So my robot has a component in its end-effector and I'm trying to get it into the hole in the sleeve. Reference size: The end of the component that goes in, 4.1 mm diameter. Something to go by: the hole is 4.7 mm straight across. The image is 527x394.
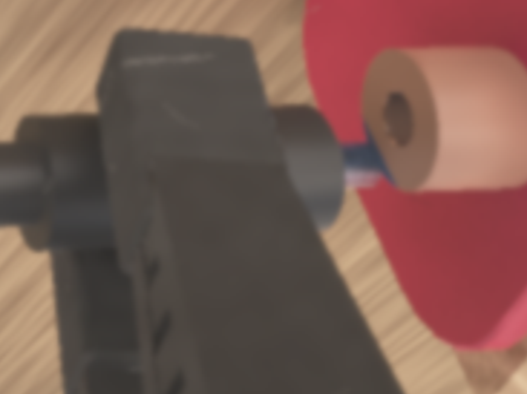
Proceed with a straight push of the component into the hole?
No. Swing the component's back end 4 degrees further from the camera, pivoting on its leading end. Move the component 3.8 mm toward the top of the picture and 5.3 mm nearer to the camera. Then push it straight in.
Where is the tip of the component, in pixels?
[369, 163]
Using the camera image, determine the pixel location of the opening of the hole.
[398, 118]
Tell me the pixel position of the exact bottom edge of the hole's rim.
[401, 146]
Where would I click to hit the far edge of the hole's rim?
[384, 119]
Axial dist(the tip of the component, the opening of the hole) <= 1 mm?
Yes
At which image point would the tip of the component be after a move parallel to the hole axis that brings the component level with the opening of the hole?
[372, 163]
